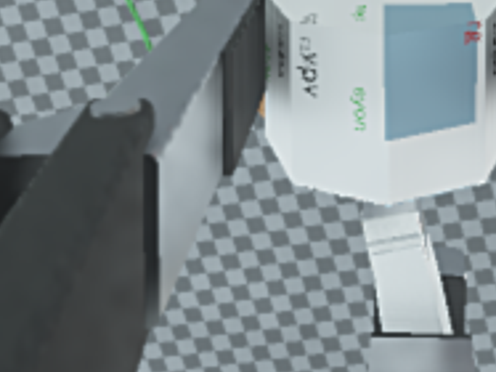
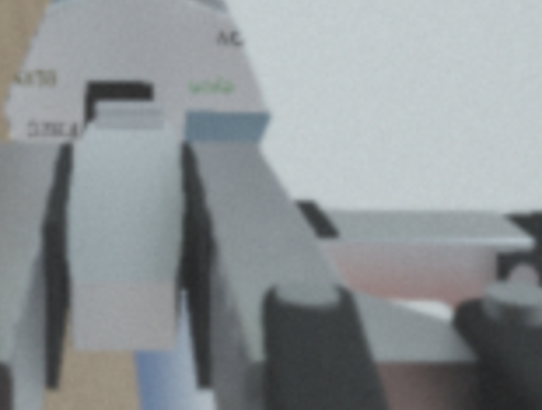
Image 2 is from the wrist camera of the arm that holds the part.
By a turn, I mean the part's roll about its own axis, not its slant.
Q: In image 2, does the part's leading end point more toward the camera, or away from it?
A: away

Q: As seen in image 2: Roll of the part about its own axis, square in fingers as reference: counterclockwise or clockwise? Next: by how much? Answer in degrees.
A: 0 degrees

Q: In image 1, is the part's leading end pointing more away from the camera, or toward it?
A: toward
